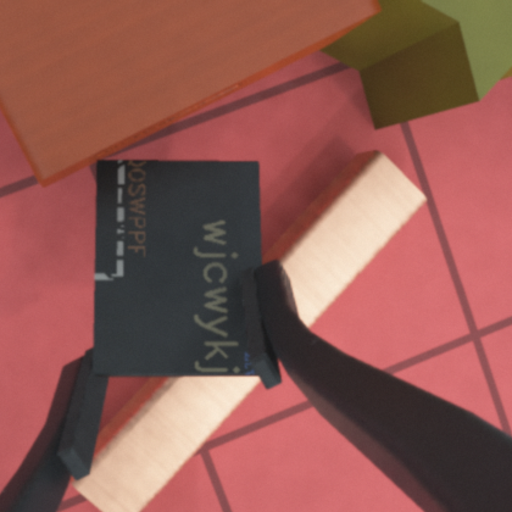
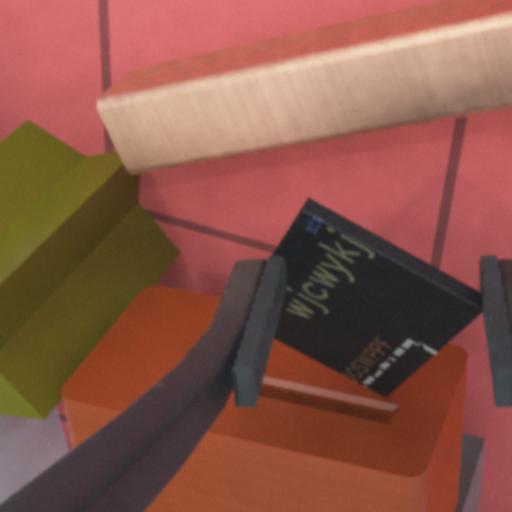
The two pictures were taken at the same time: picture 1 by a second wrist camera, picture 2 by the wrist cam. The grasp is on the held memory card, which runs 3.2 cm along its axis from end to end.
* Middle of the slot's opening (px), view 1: (162, 123)
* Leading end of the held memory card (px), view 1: (178, 162)
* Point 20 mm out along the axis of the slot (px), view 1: (224, 245)
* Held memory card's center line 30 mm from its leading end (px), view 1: (178, 362)
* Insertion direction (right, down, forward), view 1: [-0.45, -0.88, -0.14]
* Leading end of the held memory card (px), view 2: (313, 352)
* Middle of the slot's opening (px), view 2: (306, 395)
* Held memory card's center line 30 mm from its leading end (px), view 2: (391, 261)
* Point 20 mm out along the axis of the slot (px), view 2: (301, 280)
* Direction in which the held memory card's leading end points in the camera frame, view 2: [-0.38, 0.44, 0.81]
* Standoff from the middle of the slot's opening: 6.0 mm
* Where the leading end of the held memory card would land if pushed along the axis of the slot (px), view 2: (314, 385)
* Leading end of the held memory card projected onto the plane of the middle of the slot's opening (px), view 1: (159, 125)
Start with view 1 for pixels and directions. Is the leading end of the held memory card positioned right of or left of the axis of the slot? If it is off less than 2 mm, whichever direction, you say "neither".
neither
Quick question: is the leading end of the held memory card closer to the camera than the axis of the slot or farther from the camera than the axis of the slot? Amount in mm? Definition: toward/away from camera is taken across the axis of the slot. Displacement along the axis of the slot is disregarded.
Farther, 2.3 mm
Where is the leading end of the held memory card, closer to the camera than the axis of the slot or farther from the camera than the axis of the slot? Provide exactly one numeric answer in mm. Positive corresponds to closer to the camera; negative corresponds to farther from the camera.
-2.3
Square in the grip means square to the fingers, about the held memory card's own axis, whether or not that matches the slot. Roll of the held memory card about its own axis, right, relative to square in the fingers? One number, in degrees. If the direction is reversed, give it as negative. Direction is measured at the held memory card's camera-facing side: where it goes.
21
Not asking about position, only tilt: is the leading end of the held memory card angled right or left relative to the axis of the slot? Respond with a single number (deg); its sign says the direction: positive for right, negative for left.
24
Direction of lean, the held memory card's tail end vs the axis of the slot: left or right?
Left
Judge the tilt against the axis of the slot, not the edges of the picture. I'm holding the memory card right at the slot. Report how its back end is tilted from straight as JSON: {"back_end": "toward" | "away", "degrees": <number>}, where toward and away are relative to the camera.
{"back_end": "toward", "degrees": 24}
